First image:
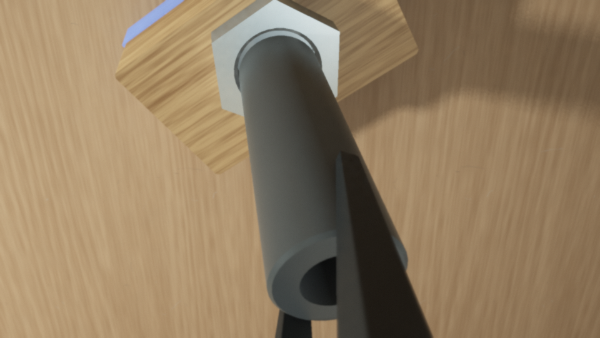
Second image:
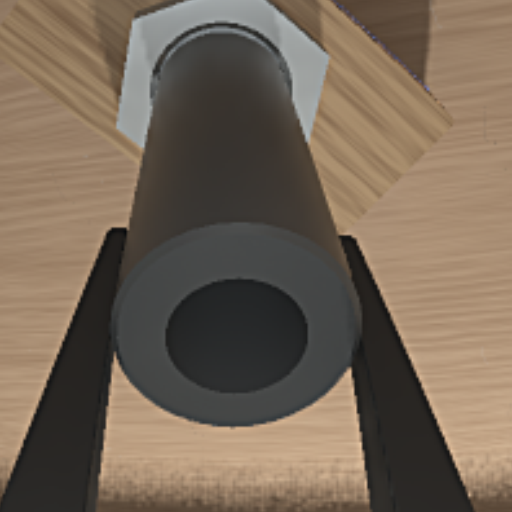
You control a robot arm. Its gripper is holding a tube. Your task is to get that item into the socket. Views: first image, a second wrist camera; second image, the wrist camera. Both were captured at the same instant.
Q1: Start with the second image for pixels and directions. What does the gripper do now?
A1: It's lined up and straight, so push it straight in.
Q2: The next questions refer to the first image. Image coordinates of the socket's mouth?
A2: (278, 71)
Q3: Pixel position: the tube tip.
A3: (279, 74)
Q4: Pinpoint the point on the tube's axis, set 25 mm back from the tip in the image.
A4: (287, 100)
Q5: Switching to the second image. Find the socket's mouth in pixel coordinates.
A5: (221, 92)
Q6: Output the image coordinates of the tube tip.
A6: (221, 95)
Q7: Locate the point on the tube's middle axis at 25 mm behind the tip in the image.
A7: (223, 123)
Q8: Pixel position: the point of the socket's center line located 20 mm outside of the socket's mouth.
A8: (222, 113)
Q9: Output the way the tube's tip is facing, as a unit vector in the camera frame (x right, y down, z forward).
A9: [0.01, -0.40, 0.91]
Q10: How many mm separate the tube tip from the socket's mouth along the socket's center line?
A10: 3.4 mm
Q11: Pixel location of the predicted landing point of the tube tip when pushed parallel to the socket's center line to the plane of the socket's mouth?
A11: (221, 92)
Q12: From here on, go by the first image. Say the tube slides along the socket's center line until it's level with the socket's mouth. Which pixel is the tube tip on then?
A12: (278, 71)
